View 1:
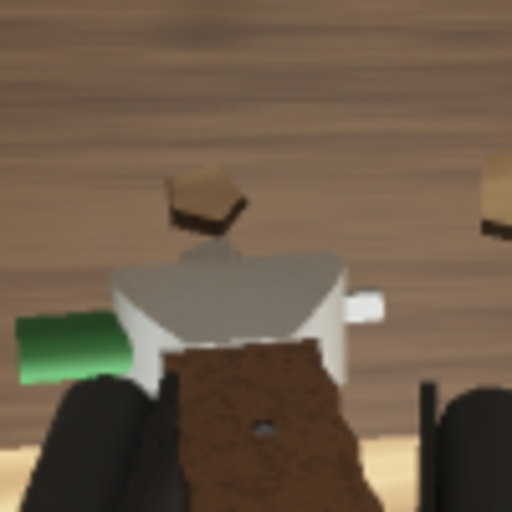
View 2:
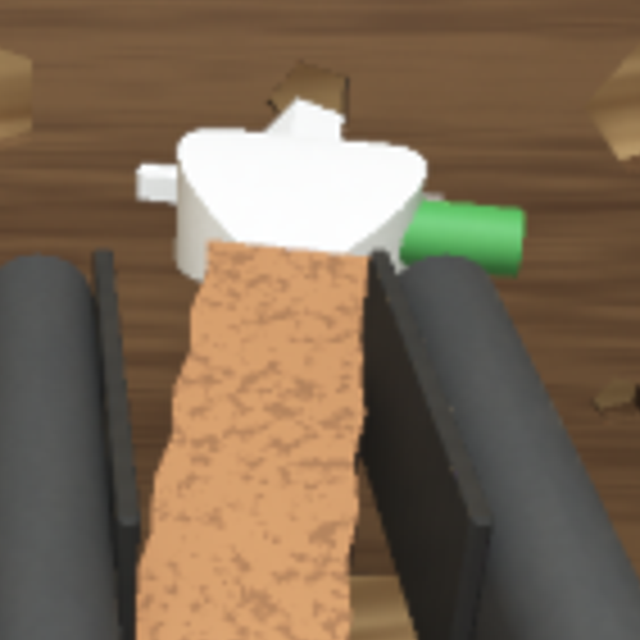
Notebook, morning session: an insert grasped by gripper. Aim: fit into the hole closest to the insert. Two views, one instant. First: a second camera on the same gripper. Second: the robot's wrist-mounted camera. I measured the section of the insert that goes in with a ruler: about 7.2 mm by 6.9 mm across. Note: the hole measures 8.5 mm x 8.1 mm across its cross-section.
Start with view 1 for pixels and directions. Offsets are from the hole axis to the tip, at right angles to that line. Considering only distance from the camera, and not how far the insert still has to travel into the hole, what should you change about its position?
Move it closer to the camera
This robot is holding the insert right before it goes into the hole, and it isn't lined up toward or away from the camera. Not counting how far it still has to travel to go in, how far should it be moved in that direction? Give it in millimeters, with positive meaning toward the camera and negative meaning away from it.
+1.0 mm
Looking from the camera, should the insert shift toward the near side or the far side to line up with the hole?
Near side
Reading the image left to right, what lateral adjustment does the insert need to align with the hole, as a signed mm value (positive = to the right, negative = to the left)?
-1.6 mm
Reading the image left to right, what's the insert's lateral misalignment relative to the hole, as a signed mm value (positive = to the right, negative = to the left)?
+1.6 mm
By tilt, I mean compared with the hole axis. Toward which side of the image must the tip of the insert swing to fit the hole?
Right
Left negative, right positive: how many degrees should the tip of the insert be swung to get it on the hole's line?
7.6°
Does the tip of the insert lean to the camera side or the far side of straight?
It leans to the far side, by 10.3°.
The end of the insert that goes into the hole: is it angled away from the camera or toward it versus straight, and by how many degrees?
Away from the camera, 10.3°
